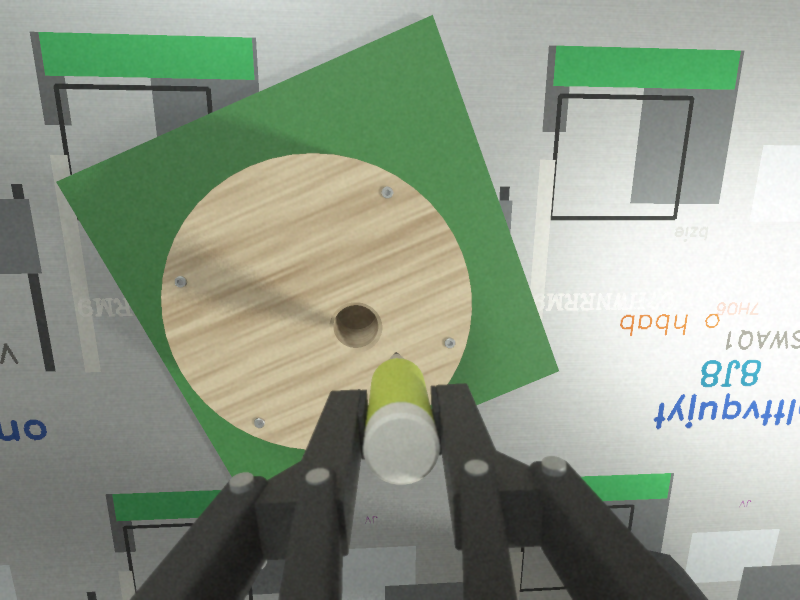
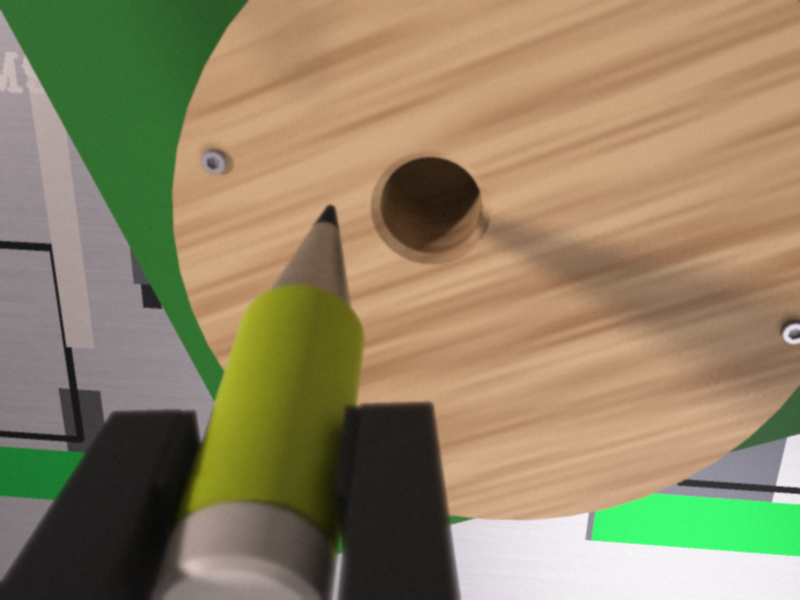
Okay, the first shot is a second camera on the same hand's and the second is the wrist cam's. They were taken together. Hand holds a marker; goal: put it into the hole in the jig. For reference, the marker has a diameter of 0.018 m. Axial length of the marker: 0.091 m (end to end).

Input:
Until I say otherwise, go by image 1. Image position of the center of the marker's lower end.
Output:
(396, 354)
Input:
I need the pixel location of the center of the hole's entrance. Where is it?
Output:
(355, 327)
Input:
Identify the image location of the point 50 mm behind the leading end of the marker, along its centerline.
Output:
(398, 393)
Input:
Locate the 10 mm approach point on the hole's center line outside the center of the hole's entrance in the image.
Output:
(355, 335)
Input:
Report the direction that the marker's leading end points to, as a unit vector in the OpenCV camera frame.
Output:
[-0.02, -0.14, 0.99]
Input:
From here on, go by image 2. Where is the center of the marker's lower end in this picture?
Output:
(330, 209)
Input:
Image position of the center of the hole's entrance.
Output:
(430, 209)
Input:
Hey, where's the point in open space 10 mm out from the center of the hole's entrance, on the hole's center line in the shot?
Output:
(427, 228)
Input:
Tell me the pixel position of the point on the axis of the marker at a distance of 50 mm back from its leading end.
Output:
(292, 378)
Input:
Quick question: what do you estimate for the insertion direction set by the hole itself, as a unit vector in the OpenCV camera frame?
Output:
[0.09, -0.44, 0.90]
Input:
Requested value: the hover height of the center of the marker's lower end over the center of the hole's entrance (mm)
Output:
18 mm
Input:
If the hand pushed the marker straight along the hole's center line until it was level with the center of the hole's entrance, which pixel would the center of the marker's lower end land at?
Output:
(345, 176)
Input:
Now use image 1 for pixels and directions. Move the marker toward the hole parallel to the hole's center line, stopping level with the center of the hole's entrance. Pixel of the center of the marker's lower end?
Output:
(393, 339)
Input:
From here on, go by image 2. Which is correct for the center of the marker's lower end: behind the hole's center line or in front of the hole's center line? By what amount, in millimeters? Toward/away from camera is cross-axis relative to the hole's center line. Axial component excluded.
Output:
In front, 1 mm
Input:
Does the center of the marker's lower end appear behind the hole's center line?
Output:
No
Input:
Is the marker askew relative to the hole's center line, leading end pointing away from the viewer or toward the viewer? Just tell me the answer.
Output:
Toward
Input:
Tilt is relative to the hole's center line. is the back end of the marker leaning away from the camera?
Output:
yes
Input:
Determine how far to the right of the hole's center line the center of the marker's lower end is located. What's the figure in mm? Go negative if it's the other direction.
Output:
-18
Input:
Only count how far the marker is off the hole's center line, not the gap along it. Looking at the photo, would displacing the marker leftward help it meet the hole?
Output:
No
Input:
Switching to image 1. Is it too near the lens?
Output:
No
